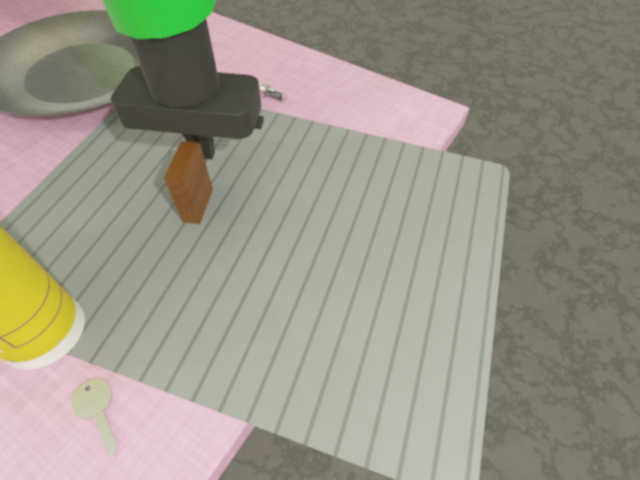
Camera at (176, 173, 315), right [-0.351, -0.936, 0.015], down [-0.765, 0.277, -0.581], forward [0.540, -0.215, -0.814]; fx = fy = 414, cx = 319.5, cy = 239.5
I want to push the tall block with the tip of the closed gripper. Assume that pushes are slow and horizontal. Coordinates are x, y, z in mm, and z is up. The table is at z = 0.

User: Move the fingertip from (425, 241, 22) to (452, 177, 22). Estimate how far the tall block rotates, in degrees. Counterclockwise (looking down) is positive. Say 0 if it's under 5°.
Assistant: 33

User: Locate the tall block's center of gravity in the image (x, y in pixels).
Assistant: (190, 184)
